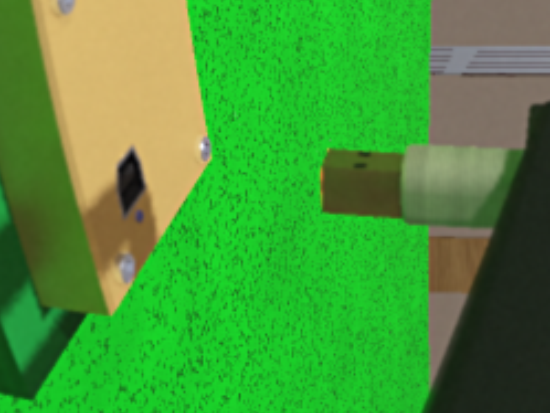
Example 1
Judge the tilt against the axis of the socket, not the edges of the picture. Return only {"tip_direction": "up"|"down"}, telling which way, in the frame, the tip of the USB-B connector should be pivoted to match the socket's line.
{"tip_direction": "down"}

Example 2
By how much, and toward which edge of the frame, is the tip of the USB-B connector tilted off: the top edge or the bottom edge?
2° toward the top edge

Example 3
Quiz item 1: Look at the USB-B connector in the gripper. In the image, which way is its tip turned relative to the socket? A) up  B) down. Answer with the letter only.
A

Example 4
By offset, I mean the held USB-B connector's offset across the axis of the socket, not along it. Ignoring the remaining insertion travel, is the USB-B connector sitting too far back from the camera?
Yes.

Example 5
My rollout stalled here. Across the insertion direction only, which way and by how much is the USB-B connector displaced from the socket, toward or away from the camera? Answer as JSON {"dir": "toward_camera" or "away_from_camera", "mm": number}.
{"dir": "away_from_camera", "mm": 1.7}

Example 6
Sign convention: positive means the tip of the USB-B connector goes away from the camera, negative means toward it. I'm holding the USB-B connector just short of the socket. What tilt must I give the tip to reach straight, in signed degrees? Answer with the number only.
4

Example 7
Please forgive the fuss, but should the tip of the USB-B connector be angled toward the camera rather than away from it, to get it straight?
No

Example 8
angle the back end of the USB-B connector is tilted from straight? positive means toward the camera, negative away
-4°

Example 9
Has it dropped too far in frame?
No
